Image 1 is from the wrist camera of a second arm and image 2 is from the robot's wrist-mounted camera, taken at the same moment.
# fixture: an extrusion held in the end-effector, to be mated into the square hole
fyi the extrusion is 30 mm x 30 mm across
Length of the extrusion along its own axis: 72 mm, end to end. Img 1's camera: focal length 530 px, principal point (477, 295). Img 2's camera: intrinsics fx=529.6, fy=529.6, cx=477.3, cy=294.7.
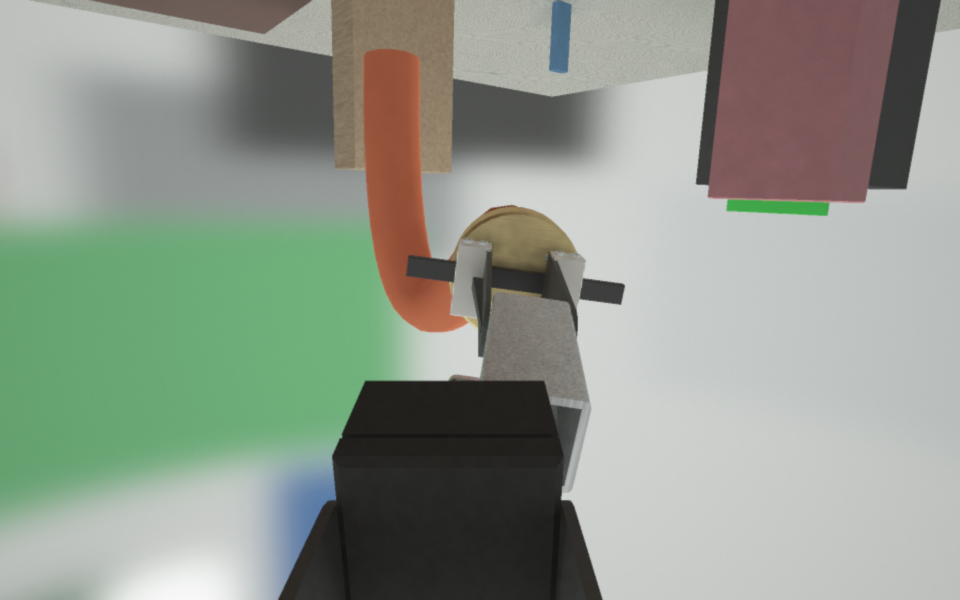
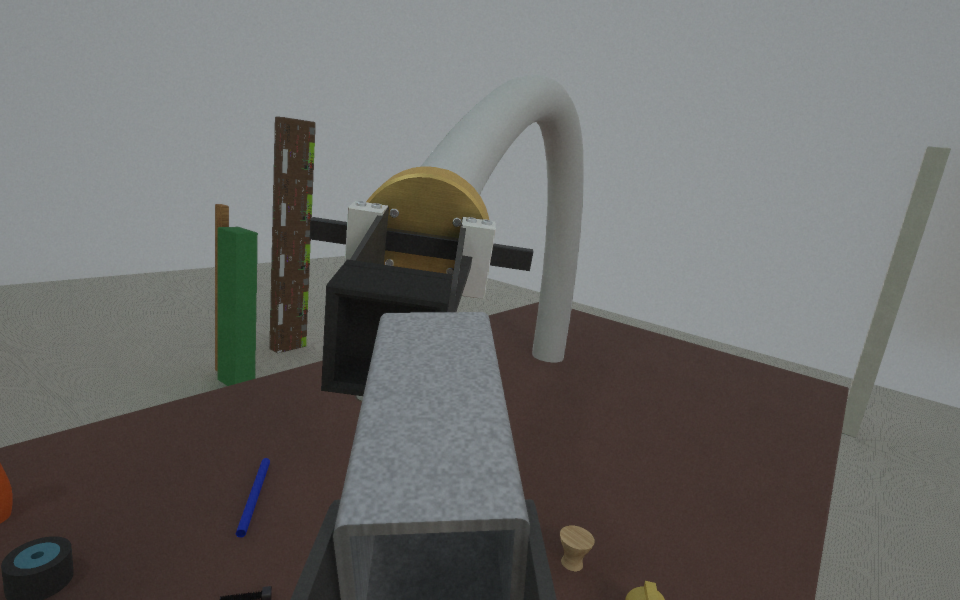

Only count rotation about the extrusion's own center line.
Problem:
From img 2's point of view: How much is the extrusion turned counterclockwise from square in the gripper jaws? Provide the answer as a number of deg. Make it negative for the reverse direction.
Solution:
0

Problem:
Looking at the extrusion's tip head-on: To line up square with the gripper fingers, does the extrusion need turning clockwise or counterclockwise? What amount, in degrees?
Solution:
0°

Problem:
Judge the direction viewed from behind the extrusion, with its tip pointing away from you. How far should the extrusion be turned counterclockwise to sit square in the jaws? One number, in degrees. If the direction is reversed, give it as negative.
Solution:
0
